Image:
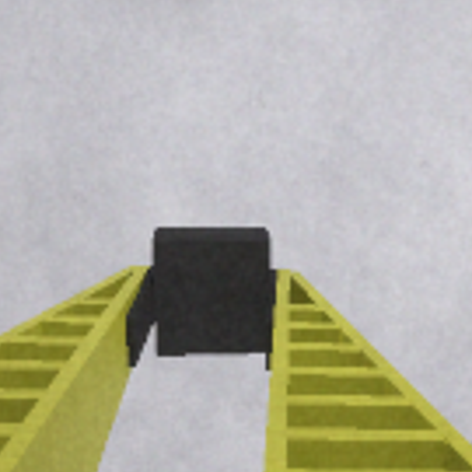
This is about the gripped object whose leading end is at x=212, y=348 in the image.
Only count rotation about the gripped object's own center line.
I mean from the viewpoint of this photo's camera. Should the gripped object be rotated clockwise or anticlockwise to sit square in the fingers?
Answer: Clockwise
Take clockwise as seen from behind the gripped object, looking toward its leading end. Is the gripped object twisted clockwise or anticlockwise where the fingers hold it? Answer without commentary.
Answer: Anticlockwise
